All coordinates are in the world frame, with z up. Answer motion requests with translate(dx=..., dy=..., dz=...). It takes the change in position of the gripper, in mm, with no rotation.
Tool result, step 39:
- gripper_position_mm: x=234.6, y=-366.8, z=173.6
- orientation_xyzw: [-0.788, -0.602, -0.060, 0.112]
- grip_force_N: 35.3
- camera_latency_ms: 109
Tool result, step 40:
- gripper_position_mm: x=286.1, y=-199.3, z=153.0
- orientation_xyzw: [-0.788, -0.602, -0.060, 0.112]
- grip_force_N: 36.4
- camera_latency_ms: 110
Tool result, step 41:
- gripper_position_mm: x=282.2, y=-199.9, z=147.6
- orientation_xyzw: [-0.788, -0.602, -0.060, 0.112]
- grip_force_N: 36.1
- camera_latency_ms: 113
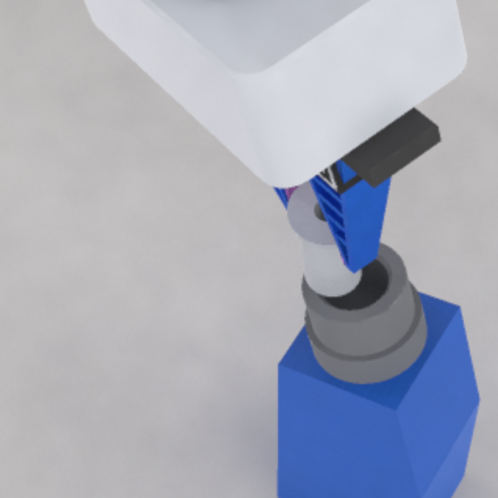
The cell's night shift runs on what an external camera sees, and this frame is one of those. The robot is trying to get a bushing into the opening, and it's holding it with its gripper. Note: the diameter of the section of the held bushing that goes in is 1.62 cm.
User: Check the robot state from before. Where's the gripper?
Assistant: x=282.2, y=-199.9, z=147.6
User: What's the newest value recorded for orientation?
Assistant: [-0.788, -0.602, -0.060, 0.112]
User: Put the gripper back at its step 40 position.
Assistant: translate(dx=3.9, dy=0.6, dz=5.4)
